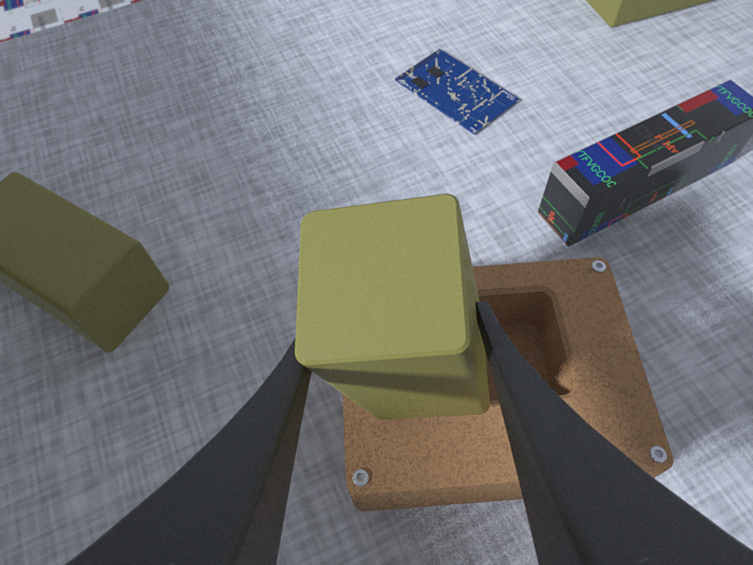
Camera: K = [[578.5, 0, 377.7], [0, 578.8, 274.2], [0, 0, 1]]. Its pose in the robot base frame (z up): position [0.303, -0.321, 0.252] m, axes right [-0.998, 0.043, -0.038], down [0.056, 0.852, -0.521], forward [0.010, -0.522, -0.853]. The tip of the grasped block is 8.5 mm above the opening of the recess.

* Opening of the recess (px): (506, 342)
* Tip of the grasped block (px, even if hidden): (428, 359)
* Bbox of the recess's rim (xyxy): [442, 288, 577, 401]
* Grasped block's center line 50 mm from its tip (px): (403, 318)
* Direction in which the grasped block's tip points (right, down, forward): [0.23, 0.39, 0.89]
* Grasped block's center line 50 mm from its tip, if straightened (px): (433, 296)
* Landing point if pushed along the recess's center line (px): (427, 368)
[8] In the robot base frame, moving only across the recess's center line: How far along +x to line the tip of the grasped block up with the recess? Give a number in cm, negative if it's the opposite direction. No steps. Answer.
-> -3.30
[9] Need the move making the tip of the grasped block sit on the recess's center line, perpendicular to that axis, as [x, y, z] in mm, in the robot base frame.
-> [-33.0, -9.4, 0.0]
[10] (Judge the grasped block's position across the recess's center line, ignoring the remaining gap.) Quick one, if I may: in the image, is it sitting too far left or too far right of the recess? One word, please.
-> left
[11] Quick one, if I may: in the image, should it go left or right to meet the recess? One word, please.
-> right
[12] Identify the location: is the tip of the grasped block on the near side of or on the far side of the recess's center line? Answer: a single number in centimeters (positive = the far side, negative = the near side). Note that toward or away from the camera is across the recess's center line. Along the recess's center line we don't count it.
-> -1.95
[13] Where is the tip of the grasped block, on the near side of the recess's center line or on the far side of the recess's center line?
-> Near side
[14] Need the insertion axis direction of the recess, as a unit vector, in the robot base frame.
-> [0.00, 0.00, -1.00]
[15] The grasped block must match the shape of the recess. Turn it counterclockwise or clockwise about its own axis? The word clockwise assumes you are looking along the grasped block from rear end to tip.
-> Counterclockwise
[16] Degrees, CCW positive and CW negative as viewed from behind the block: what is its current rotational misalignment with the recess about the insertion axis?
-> -4°
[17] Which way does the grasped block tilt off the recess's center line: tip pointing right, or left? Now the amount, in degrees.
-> Right, 8°
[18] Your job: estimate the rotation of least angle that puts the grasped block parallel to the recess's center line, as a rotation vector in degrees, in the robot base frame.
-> [7, -11, 0]
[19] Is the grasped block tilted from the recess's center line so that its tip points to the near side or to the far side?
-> Far side
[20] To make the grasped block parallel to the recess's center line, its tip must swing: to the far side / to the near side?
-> Near side
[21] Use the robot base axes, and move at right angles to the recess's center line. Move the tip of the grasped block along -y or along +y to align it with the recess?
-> -y
